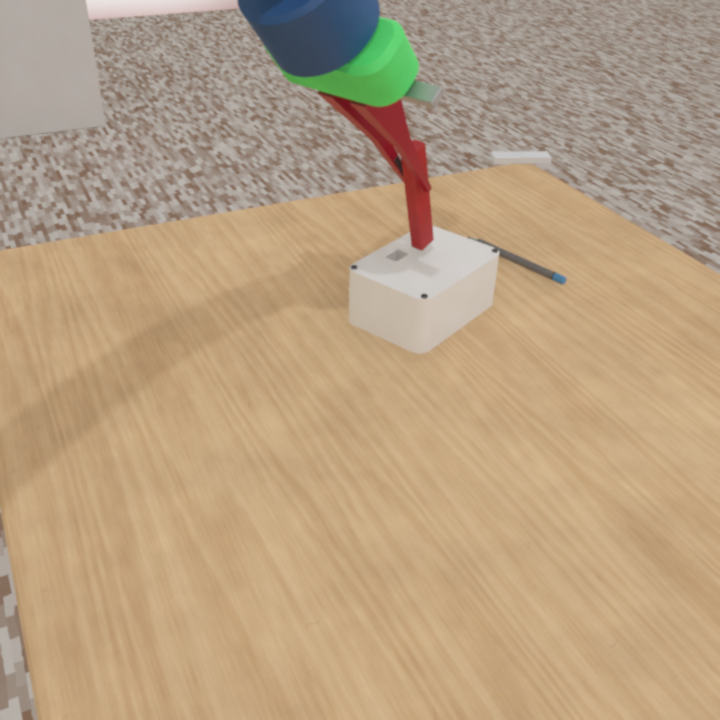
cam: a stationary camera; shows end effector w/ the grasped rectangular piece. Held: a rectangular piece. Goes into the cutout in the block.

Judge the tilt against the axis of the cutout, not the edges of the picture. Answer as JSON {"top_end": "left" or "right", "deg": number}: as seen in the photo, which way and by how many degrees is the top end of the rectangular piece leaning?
{"top_end": "left", "deg": 7.9}
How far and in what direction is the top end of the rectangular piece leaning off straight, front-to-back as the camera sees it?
15.0° toward the camera
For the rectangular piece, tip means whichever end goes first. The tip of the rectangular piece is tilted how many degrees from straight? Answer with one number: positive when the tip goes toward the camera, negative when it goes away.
-15.0°
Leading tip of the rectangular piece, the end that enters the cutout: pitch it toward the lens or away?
Toward the lens
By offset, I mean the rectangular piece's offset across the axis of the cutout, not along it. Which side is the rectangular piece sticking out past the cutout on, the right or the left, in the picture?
right
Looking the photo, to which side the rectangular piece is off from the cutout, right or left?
Right
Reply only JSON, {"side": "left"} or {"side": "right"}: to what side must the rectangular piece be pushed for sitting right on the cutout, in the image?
{"side": "left"}
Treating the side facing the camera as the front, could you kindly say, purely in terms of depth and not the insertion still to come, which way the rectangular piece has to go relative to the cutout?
Toward the front
